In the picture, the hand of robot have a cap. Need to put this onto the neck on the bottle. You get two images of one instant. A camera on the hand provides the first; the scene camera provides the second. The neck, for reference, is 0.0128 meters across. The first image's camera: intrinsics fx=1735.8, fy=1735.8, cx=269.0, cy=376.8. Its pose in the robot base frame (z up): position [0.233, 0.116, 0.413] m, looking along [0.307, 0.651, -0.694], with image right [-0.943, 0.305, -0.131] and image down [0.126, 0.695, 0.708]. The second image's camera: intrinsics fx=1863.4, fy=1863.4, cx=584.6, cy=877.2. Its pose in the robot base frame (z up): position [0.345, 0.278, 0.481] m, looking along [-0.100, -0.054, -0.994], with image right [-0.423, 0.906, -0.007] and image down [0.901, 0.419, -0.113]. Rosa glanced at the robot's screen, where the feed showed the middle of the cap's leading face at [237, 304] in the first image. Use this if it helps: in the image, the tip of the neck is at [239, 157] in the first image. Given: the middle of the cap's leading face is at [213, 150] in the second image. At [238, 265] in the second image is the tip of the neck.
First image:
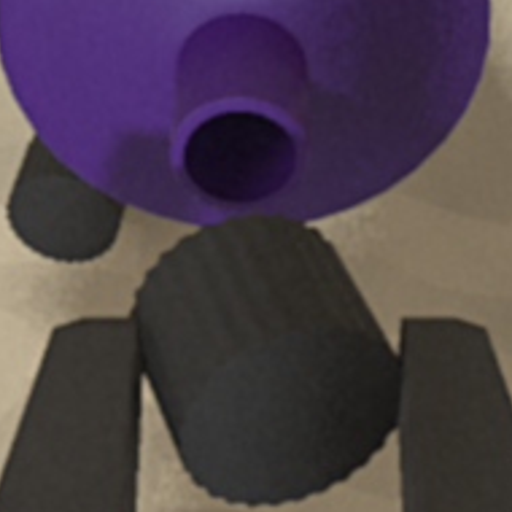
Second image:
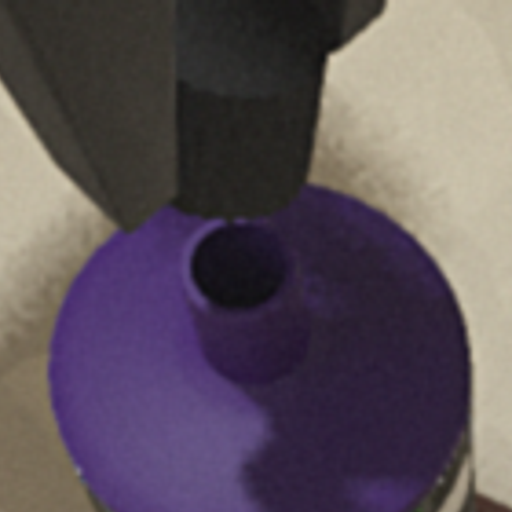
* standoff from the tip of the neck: 20.4 mm
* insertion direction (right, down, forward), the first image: [0.00, -0.68, 0.73]
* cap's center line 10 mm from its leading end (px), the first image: [275, 381]
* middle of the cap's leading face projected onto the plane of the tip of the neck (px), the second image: [240, 266]
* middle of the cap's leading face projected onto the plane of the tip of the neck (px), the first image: [240, 159]
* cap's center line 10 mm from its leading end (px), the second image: [222, 65]
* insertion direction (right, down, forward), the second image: [-0.05, 0.24, 0.97]

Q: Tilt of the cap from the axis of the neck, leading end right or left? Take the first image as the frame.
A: left

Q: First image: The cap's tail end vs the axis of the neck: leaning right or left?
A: right
